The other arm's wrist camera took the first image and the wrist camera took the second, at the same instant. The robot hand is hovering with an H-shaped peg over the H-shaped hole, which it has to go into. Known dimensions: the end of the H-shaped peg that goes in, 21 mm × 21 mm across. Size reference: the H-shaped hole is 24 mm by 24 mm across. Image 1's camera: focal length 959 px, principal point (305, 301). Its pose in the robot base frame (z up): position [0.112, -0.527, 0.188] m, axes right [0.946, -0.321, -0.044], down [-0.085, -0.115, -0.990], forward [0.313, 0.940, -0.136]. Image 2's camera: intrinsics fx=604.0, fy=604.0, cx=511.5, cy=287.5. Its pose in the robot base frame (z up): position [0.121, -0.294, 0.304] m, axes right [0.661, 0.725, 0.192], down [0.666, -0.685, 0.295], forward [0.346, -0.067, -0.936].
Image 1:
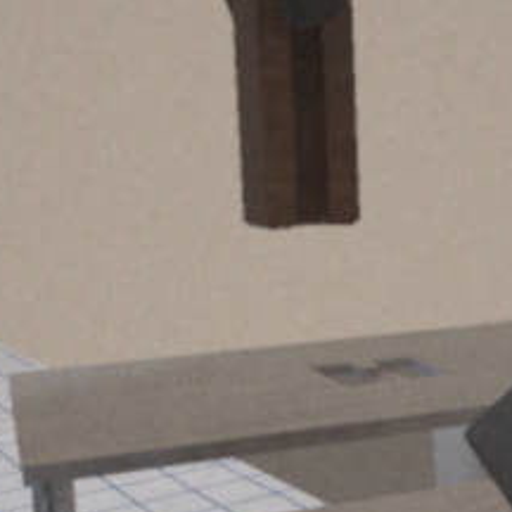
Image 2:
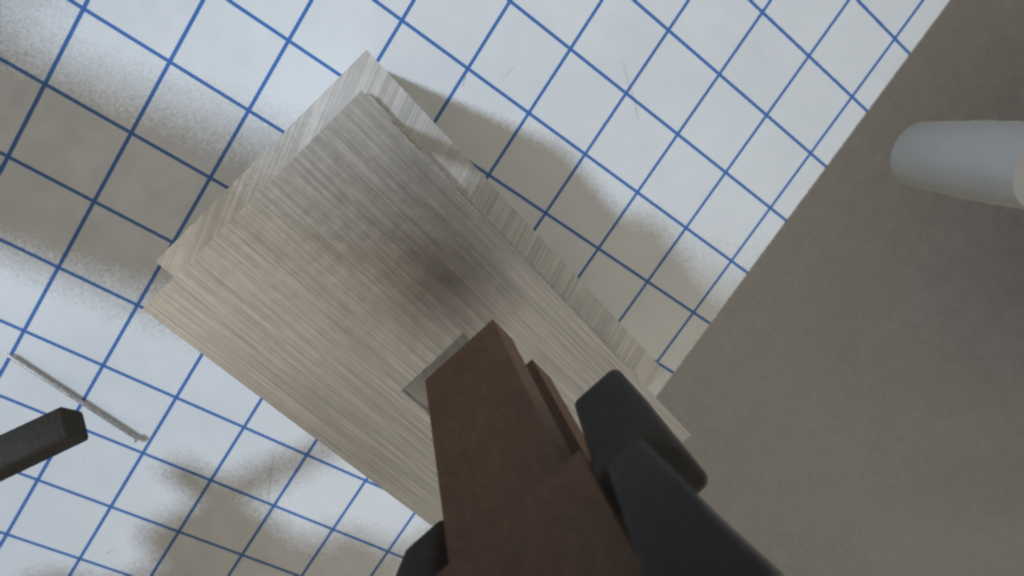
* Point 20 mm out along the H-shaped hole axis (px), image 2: (470, 424)
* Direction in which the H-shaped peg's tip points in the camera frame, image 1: [0.04, 0.99, 0.14]
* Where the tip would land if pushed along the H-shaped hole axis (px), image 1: (306, 362)
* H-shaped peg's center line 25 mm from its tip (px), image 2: (507, 431)
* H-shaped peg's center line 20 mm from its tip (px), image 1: (296, 135)
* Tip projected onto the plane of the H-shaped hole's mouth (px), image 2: (471, 328)
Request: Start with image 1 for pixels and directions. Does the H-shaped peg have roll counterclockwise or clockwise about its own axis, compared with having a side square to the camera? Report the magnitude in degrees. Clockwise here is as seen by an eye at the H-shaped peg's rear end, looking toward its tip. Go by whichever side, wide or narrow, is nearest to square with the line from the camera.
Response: 16.8° counterclockwise
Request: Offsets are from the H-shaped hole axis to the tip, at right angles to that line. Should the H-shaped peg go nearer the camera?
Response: Yes
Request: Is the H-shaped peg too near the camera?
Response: No
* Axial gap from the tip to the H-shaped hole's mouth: 31 mm
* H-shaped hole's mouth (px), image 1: (379, 369)
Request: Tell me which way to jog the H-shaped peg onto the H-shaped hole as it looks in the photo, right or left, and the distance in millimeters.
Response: Right, 16 millimeters
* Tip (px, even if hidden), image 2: (488, 376)
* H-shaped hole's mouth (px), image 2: (461, 389)
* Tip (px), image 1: (300, 225)
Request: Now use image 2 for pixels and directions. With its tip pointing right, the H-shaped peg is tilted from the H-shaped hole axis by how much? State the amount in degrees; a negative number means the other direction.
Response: 0.0
